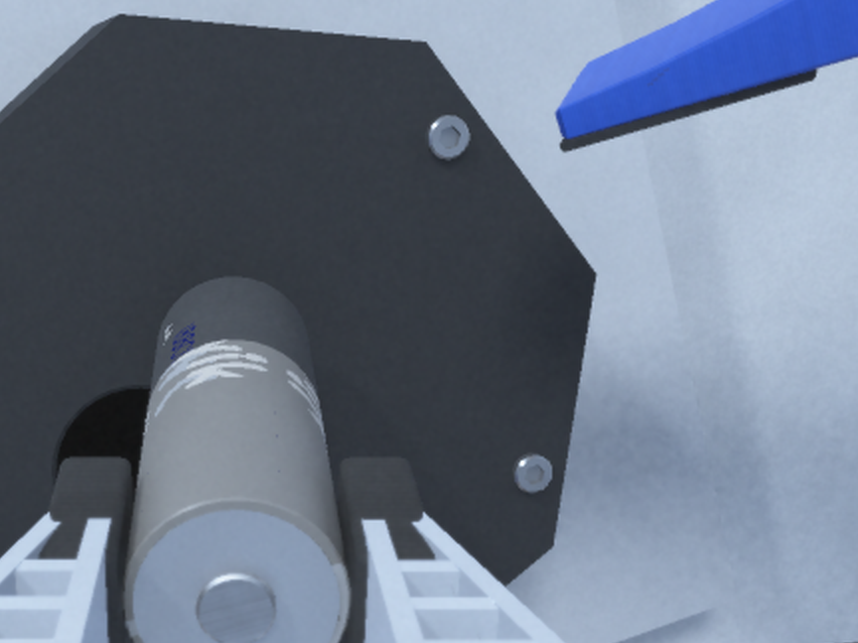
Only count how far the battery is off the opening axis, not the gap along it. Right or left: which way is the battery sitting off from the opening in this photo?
right
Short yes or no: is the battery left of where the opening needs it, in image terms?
No
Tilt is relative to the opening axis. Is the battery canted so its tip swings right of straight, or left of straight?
Right
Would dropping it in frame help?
Yes
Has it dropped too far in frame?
No
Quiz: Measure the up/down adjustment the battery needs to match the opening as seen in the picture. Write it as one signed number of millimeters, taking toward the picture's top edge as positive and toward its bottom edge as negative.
-16.3 mm
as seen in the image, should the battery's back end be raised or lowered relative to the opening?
it should be raised.
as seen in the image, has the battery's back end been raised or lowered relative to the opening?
it's been lowered.
